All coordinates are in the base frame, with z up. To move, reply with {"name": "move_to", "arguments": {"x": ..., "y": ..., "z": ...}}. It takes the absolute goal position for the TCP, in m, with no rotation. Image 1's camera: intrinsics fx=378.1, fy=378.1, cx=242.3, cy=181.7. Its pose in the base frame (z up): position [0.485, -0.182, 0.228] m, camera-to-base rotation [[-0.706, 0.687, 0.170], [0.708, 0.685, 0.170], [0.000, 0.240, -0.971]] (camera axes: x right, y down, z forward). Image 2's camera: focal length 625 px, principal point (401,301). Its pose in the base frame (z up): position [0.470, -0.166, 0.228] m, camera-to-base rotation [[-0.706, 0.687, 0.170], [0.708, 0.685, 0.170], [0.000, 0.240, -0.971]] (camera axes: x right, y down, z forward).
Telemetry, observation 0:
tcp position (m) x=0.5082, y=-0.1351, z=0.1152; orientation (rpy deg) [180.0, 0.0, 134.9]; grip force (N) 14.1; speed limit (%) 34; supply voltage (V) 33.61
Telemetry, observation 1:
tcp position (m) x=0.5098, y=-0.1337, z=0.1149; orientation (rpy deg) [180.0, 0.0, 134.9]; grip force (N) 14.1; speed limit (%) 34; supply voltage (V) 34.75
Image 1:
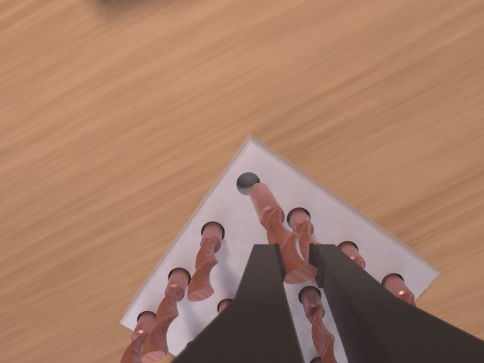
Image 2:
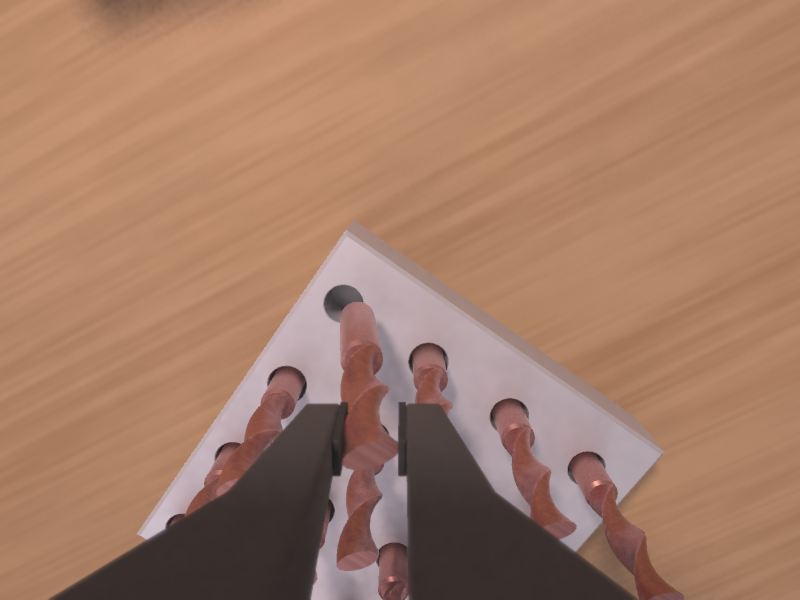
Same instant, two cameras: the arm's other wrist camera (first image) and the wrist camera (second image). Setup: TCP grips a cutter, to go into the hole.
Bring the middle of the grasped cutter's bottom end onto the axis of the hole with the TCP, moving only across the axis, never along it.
{"name": "move_to", "arguments": {"x": 0.5128, "y": -0.1381, "z": 0.1149}}
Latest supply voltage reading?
34.75 V
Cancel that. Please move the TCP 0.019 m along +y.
{"name": "move_to", "arguments": {"x": 0.5098, "y": -0.1147, "z": 0.1149}}
